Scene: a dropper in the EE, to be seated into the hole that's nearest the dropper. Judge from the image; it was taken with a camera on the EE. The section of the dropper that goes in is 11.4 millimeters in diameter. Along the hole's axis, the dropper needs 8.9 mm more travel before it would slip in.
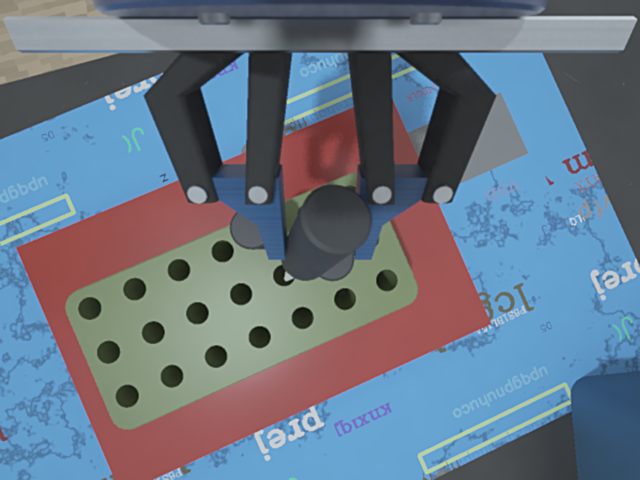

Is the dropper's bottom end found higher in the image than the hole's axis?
no
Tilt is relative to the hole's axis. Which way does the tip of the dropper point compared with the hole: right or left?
Left
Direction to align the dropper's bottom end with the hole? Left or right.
left
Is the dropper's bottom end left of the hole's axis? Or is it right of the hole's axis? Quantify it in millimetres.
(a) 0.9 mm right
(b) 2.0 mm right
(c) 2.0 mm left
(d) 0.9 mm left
b
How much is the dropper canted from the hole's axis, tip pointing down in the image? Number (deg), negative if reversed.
14
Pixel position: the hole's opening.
(284, 275)
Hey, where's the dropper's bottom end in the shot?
(286, 278)
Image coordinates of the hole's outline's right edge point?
(295, 275)
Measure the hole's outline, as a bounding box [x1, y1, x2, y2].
[272, 264, 295, 286]
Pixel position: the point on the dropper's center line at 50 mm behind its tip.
(305, 256)
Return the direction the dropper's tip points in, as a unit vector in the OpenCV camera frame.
[-0.23, 0.28, 0.93]
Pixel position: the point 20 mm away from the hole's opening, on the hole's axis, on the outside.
(280, 278)
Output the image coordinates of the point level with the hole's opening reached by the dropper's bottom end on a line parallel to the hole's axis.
(287, 277)
